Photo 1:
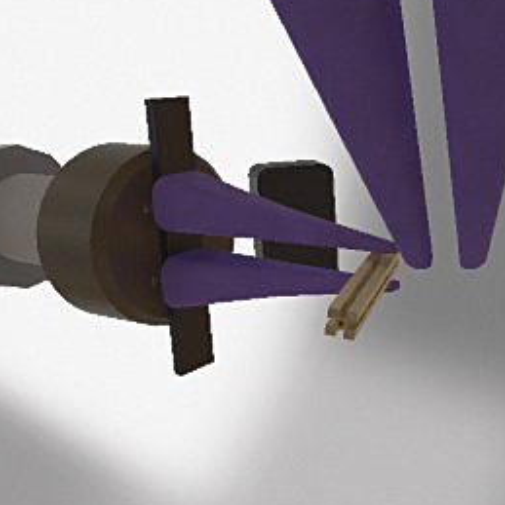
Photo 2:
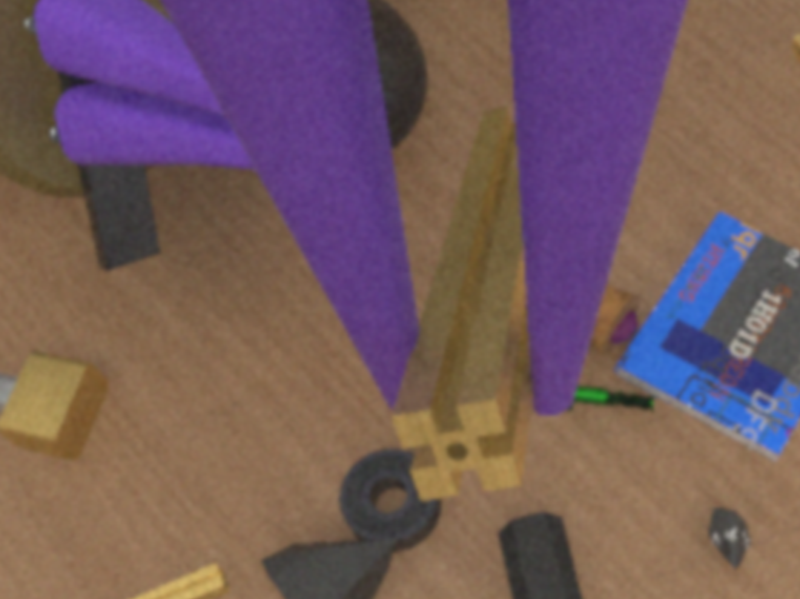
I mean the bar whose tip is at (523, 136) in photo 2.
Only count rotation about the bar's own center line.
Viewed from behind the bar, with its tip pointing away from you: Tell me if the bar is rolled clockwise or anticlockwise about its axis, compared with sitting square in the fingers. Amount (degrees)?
anticlockwise, 12°

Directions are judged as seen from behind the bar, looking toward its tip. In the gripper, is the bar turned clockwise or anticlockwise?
anticlockwise

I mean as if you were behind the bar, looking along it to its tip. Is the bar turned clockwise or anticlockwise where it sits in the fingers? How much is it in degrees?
anticlockwise, 12°
